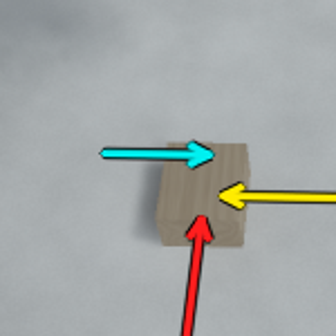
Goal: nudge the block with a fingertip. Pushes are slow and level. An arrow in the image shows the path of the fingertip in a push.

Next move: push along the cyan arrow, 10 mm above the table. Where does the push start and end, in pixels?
From [104, 153] to [208, 155]

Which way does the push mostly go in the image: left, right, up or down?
right

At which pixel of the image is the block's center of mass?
[205, 194]

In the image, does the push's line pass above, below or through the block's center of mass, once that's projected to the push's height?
Above it

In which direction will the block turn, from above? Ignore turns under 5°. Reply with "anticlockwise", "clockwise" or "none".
clockwise
